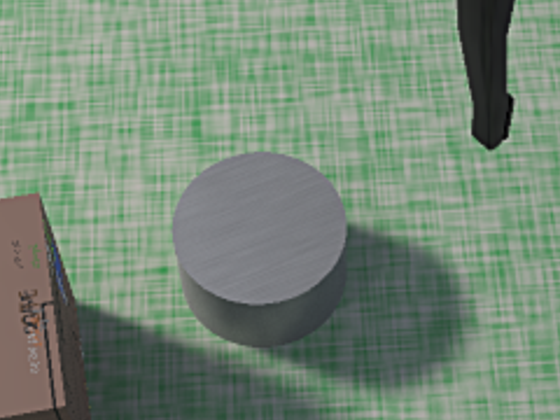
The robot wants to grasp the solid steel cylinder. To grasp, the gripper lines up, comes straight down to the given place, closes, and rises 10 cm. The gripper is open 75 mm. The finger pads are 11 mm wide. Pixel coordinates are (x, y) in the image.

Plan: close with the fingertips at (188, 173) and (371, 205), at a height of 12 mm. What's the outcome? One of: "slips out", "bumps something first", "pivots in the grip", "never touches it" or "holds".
slips out
